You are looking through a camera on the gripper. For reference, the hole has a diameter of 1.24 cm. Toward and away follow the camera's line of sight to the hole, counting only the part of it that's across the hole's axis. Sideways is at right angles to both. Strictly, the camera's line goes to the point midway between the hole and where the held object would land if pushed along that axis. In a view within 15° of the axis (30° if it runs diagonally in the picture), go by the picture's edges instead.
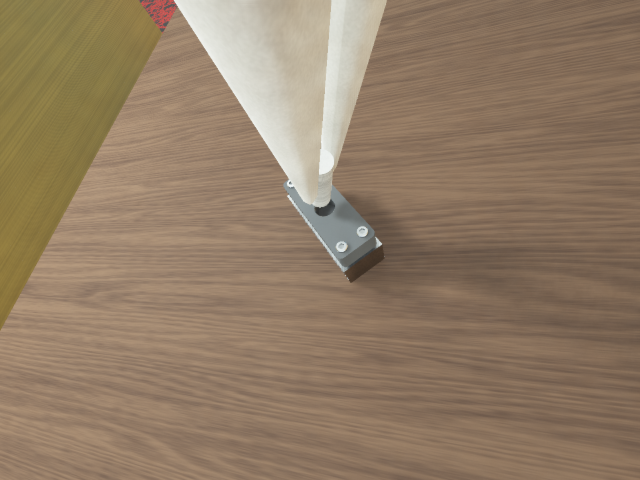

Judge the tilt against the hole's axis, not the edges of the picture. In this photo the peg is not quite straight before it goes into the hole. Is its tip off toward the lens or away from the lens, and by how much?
Away from the lens, 16°

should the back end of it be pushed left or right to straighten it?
left

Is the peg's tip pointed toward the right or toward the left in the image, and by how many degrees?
Toward the left, 10°
